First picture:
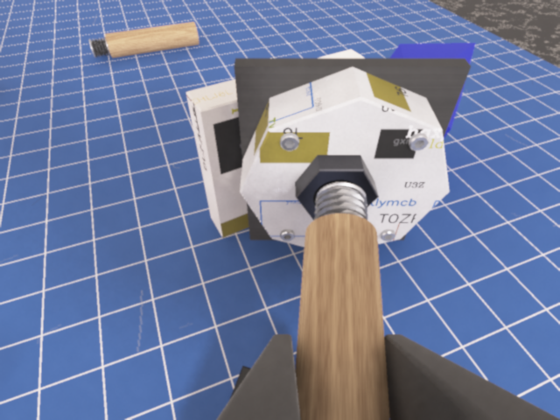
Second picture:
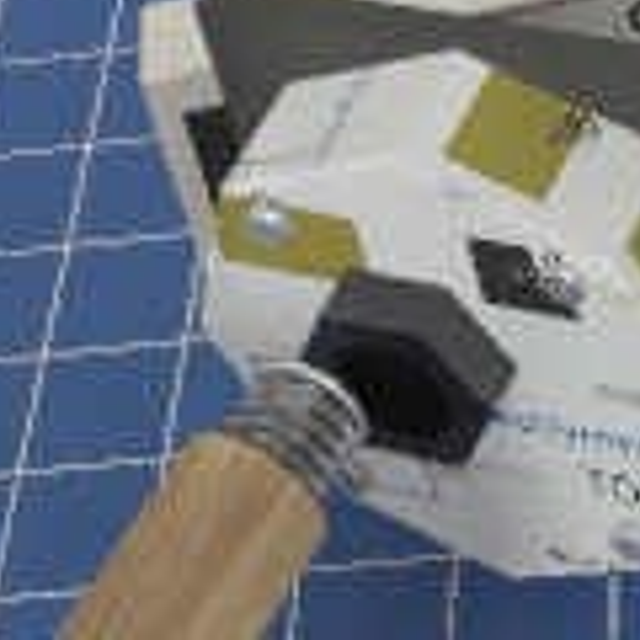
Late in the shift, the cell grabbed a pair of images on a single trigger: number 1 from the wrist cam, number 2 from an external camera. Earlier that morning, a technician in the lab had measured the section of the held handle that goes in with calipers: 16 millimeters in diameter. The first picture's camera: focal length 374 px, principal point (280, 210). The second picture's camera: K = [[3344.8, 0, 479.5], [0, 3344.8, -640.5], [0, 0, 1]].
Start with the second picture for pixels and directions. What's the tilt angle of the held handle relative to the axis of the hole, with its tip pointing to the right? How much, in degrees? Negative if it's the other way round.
3
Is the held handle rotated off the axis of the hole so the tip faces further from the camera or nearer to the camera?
Nearer
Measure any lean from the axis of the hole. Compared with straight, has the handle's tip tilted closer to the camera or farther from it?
Closer to the camera.
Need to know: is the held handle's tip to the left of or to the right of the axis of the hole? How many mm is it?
8.0 mm left
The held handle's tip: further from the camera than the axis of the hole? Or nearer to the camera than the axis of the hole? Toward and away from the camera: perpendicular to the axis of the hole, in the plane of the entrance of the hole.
Nearer
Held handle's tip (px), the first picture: (340, 198)
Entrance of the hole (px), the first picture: (337, 197)
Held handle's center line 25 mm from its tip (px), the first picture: (340, 267)
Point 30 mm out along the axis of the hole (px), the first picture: (347, 267)
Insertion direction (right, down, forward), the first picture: [0.00, -0.73, 0.69]
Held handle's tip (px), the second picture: (316, 398)
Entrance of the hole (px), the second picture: (392, 392)
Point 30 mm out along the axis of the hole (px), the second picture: (288, 575)
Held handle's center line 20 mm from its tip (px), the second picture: (232, 526)
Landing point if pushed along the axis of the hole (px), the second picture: (360, 323)
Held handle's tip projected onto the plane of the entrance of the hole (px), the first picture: (336, 171)
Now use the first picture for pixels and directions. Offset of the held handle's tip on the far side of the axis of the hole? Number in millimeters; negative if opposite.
-12.5
